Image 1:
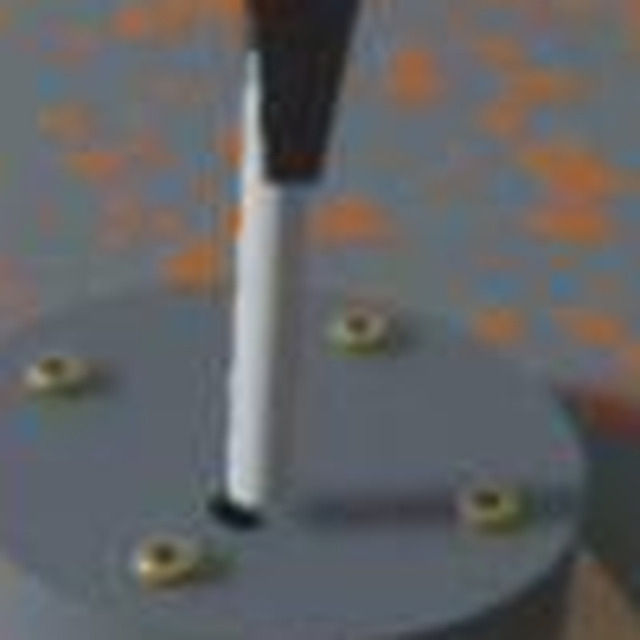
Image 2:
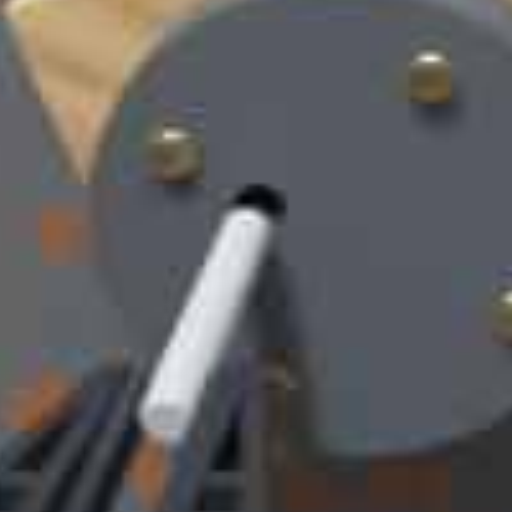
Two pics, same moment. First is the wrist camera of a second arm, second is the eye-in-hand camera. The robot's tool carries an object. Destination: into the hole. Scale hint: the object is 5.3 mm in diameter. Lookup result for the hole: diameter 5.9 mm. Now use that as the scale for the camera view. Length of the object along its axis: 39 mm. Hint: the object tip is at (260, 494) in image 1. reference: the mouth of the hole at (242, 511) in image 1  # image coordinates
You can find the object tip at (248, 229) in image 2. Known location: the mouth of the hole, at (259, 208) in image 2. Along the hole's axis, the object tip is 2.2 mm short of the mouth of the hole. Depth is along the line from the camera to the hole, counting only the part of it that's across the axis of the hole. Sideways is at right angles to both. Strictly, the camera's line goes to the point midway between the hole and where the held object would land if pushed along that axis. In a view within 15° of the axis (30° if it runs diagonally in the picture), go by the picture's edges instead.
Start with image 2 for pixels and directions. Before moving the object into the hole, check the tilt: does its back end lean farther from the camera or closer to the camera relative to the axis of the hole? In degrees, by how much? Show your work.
If it were straight, the object would be seen about 28° from end-on
It's seen about 28° from end-on
Its back end leans 28 - 28 = 0°
So: 0°
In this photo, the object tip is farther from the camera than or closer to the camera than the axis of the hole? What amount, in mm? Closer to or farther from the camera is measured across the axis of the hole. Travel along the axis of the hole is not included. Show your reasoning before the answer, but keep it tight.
Image 2: tip at (248, 229), hole at (259, 208)
Image 1: tip at (260, 494), hole at (242, 511)
Let g be the gap along the axis, d the offset away from image 2's camera, and s the offset to the right in image 2
s ≈ -0.2 mm
In image 2 it looks 2.5 mm out along the axis: 0.46 g + 0.89 d = 2.5
In image 1 it looks 1.5 mm out along the axis: 0.83 g - 0.18 d + 0.53 s = 1.5
Solving: g = 2.3 mm, d = 1.6 mm
So: 1.6 mm farther
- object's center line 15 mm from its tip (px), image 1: (269, 337)
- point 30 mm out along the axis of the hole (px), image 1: (258, 185)
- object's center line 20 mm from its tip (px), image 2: (211, 318)
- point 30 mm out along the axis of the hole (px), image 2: (201, 345)
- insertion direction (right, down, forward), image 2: [0.00, -0.37, 0.93]
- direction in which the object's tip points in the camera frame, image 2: [0.00, -0.37, 0.93]
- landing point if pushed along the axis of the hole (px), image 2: (252, 220)
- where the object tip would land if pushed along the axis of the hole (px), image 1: (259, 516)
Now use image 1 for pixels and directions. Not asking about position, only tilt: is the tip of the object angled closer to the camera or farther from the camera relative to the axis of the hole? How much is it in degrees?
0°
